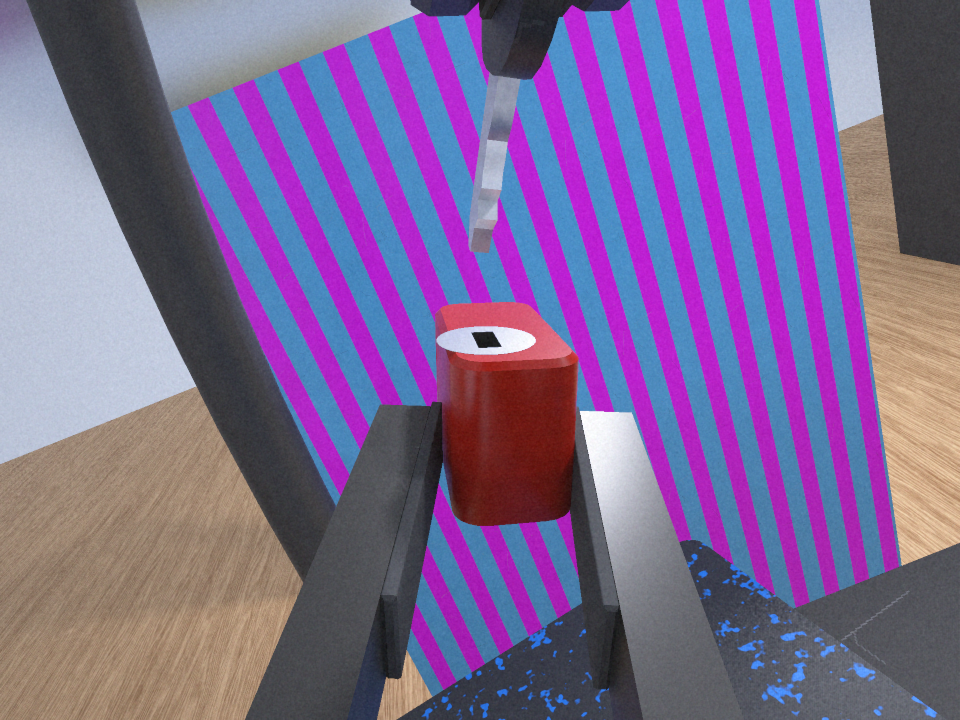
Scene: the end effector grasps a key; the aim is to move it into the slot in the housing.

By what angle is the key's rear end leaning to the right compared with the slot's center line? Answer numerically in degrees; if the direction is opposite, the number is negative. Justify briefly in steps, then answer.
Tip at (478, 249)
20 mm back along its center line: (506, 64)
If it were straight, that would be at (477, 62)
The difference has a component of 27.8 px to the right
At about 9.57 px/mm, that's 27.8 / 9.57 = 2.9 mm
Its rear end leans asin(2.9 / 20) = 8° that way, so its tip points to the left
So: 8
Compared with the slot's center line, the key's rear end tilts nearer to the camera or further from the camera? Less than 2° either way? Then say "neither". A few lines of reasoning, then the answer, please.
If it were straight, the key would be seen about 82° from end-on
It's seen about 69° from end-on
Its rear end leans 82 - 69 = 13° nearer to the camera, so its tip points further from the camera
So: nearer
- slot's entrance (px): (485, 339)
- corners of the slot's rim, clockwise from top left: (471, 332), (492, 331), (502, 347), (478, 348)
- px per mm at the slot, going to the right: 8.1
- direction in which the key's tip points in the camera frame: [-0.14, 0.85, 0.51]
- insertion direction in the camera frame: [0.00, 0.95, 0.32]
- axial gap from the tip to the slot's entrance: 11.1 mm
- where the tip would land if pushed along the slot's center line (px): (478, 339)
